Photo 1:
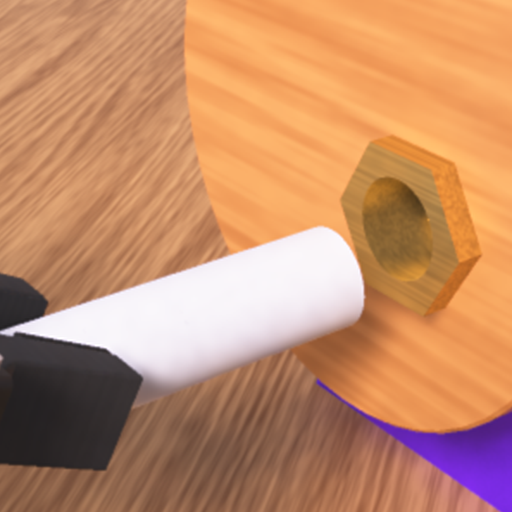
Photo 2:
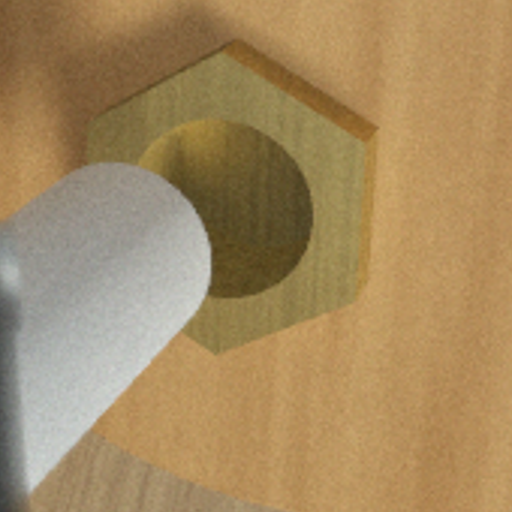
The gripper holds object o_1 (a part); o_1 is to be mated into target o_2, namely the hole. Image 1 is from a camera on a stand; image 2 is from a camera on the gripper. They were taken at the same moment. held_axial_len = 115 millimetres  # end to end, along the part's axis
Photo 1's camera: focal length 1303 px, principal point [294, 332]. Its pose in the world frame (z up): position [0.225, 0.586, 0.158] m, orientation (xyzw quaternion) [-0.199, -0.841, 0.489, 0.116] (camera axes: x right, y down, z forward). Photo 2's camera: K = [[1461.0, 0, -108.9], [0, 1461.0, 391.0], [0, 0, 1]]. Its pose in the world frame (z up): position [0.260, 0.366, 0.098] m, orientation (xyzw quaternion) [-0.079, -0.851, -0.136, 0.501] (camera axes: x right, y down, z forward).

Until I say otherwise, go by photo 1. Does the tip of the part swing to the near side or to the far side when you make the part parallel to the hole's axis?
Far side
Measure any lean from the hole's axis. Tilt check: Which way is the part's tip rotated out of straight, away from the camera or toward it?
The tip is rotated 2° toward the camera.
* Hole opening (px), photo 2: [218, 211]
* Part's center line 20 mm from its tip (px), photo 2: [34, 329]
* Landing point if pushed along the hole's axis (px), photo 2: [169, 204]
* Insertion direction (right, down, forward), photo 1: [0.80, -0.30, 0.52]
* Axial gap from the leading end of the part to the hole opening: 15.0 mm
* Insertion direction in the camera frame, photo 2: [0.48, -0.43, 0.76]
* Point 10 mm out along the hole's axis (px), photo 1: [354, 243]
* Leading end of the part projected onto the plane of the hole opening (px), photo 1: [394, 255]
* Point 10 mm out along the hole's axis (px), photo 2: [187, 244]
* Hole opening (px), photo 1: [396, 229]
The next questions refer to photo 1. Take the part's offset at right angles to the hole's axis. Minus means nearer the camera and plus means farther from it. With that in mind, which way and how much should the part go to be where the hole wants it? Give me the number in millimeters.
-3.1 mm
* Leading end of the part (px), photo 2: [119, 254]
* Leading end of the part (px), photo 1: [332, 277]
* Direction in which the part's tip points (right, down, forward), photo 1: [0.81, -0.31, 0.49]
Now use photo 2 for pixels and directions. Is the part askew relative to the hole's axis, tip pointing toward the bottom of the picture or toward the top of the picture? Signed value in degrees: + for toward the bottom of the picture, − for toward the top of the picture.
1
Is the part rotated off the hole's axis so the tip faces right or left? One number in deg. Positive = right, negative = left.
1
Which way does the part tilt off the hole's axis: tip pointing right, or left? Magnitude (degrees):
Right, 1 degree
